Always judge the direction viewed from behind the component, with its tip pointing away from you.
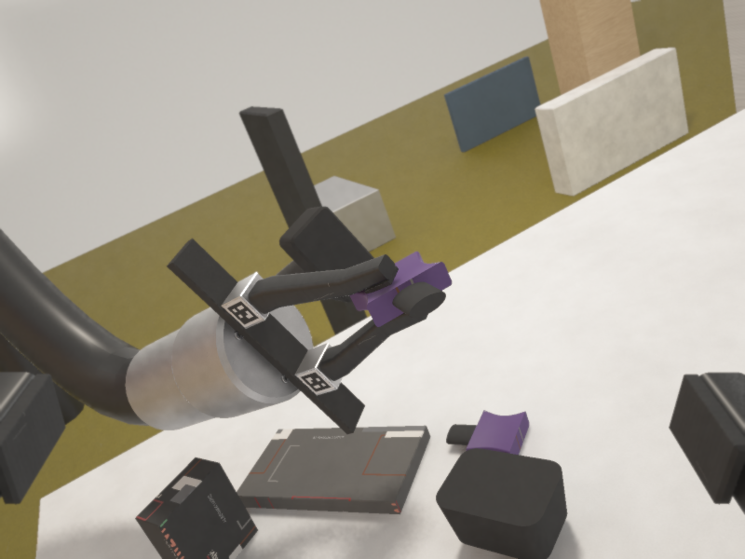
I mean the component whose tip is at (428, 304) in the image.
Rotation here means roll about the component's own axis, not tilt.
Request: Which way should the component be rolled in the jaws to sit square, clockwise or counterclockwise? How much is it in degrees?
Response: clockwise, 16°
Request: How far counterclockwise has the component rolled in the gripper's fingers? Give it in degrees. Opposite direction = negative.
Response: 16
